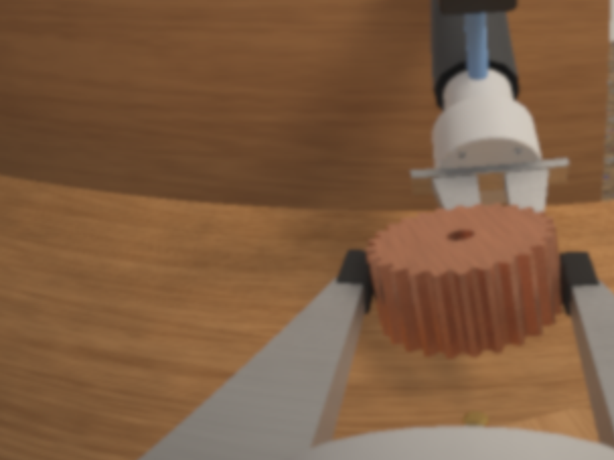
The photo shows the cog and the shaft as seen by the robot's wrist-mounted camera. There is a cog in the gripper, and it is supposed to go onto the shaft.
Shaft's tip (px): (475, 416)
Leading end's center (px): (472, 311)
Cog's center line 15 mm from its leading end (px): (464, 262)
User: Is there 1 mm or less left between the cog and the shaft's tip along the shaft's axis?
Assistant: No
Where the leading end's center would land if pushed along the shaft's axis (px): (470, 402)
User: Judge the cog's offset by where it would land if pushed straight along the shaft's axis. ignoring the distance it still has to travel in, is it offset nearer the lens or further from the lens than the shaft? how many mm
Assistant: further from the lens, 6.0 mm
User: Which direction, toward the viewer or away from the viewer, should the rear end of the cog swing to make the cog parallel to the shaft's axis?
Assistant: Toward
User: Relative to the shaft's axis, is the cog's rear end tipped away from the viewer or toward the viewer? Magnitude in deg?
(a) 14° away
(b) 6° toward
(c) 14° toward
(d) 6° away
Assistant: d
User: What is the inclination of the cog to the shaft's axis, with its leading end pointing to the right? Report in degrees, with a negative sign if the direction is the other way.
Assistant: 8
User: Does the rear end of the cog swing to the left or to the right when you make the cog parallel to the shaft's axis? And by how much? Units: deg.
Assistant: Right, 8°
